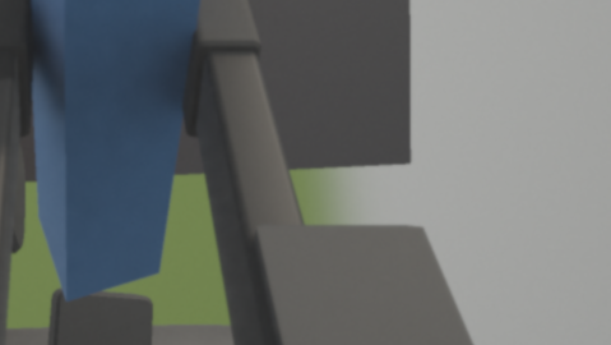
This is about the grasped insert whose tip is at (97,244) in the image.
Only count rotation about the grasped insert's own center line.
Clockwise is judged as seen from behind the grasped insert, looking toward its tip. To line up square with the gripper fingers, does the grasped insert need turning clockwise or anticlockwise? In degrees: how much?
18 deg clockwise

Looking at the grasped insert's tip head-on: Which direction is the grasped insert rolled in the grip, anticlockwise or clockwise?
Clockwise

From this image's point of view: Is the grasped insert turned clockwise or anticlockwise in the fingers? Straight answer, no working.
Anticlockwise
